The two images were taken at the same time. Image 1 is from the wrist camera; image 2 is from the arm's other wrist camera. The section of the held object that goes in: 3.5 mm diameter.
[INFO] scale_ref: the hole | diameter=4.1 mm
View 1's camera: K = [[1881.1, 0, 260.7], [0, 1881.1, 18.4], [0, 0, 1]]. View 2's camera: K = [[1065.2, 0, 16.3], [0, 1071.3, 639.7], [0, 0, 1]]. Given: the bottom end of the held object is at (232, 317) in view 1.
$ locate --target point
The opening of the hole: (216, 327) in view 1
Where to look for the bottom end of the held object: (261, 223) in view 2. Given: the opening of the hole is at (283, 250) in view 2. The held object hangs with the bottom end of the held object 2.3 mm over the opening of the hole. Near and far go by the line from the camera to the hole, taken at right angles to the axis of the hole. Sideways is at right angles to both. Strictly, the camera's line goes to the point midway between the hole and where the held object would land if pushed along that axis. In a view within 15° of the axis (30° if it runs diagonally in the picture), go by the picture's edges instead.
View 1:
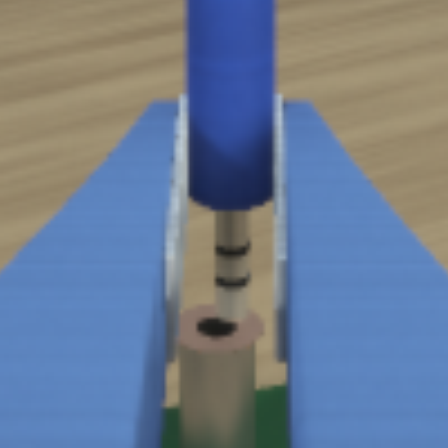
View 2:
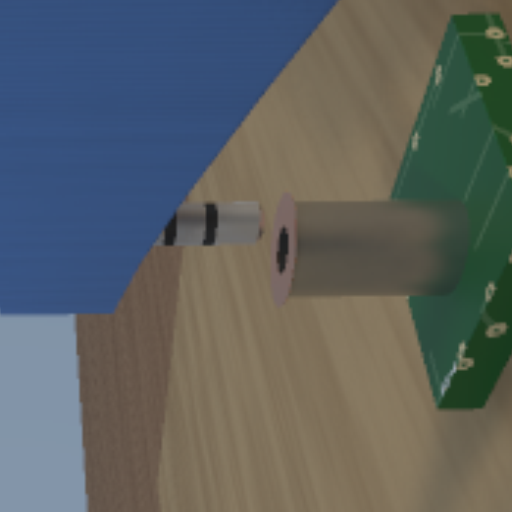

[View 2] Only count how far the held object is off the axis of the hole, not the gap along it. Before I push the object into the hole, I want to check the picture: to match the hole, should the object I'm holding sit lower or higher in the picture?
lower

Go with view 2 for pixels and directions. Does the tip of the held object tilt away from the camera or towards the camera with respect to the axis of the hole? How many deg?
0°

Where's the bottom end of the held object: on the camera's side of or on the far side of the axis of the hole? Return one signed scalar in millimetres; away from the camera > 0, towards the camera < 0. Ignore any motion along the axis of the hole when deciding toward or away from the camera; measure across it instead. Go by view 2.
-1
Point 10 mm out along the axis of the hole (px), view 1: (216, 240)
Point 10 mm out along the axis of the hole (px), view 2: (171, 251)
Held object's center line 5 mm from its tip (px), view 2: (204, 223)
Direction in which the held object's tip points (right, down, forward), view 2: [1.00, -0.01, -0.01]
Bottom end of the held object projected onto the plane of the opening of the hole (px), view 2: (286, 222)
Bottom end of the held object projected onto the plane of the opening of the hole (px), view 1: (232, 336)

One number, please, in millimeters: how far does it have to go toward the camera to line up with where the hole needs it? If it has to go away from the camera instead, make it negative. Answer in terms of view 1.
-2 mm

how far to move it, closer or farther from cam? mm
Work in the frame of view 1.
farther, 2 mm

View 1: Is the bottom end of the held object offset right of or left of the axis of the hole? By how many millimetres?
2 mm right

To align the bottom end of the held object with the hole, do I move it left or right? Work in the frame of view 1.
Left
